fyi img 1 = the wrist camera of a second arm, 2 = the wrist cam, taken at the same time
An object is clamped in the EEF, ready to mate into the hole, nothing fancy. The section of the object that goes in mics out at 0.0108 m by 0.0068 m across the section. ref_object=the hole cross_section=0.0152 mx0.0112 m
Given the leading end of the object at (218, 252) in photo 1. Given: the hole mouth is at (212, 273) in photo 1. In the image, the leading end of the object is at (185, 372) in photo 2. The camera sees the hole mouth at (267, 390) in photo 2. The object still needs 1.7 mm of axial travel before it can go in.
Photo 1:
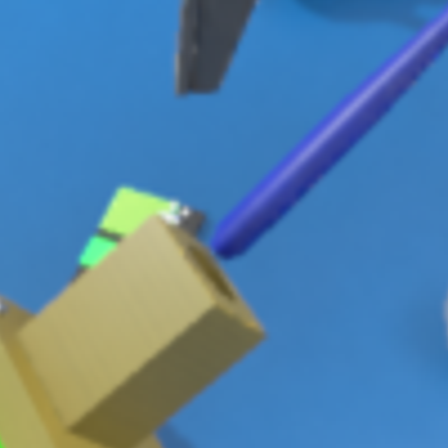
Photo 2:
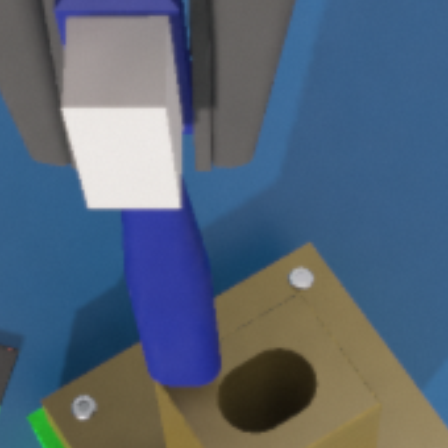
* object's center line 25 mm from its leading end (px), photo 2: (175, 311)
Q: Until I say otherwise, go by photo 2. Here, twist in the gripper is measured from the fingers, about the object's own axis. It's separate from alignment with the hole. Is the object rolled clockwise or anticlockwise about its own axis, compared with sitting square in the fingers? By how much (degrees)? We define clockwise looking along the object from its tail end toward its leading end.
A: 0.1° anticlockwise
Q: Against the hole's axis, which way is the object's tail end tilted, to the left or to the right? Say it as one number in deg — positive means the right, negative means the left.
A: -0.4
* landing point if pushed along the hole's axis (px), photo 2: (186, 376)
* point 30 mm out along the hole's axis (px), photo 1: (328, 173)
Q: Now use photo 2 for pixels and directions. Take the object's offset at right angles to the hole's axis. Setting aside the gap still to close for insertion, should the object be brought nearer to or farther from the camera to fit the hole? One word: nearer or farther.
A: nearer
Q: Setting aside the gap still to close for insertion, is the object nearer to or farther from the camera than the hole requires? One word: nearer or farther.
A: farther
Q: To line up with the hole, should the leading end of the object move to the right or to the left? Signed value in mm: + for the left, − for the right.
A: -11.6
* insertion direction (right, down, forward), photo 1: [-0.72, 0.64, 0.25]
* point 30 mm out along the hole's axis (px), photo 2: (264, 302)
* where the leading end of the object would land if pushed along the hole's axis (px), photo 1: (212, 257)
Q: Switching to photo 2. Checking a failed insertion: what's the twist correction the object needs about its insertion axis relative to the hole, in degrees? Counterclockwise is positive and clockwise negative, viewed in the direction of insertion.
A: 33.6°
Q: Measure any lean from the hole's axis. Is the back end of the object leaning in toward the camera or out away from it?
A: toward
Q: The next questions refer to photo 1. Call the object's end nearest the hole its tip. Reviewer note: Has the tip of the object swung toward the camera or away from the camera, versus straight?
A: The tip has swung 1.5° away from the camera.
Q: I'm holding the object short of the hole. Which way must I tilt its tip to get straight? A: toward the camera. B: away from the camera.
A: A
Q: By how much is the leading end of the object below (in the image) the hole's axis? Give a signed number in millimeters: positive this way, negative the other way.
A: -2.5
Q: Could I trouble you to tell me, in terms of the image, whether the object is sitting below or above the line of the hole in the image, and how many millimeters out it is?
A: Above, 2.5 mm
